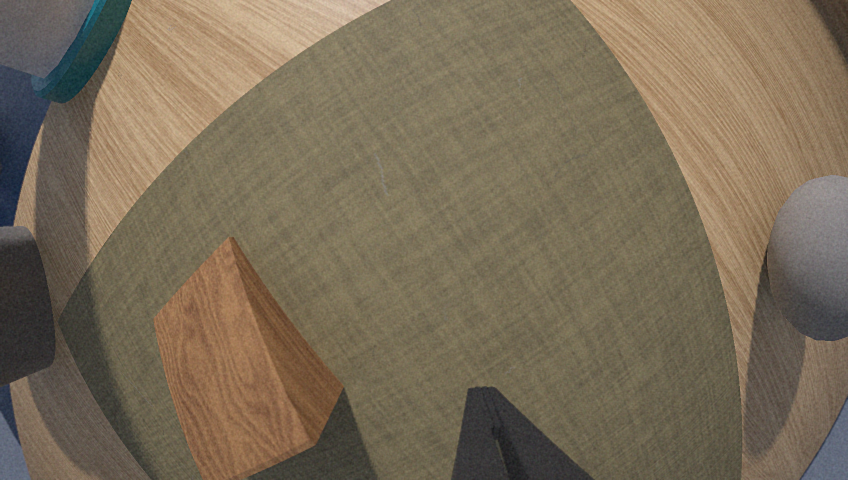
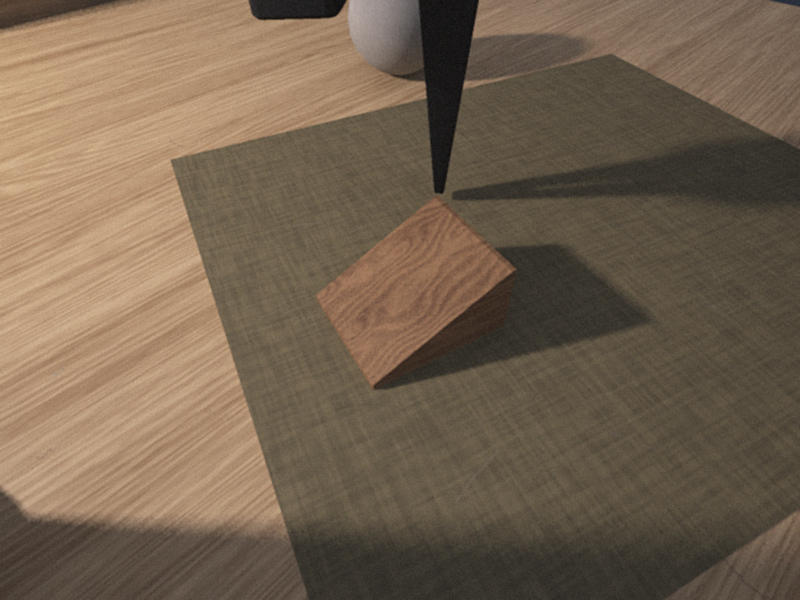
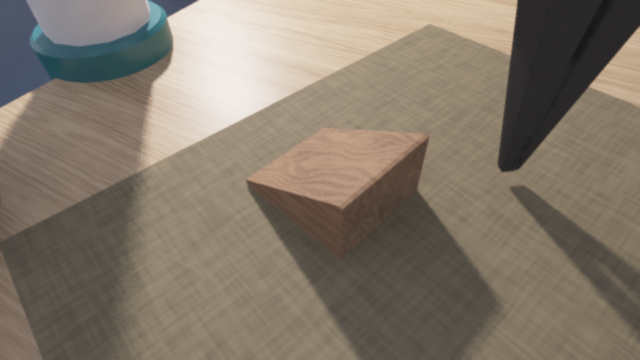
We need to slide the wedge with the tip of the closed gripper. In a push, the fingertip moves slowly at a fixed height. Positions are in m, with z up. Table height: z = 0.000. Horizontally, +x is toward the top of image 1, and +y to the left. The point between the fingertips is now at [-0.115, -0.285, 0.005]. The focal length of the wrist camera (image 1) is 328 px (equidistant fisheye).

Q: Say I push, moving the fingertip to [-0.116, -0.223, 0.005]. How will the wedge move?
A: It slides along with almost no turn.

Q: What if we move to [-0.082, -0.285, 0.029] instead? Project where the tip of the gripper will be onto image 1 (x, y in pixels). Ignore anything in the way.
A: [504, 310]

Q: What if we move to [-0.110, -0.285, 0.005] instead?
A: [481, 378]

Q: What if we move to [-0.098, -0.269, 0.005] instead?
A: [432, 344]
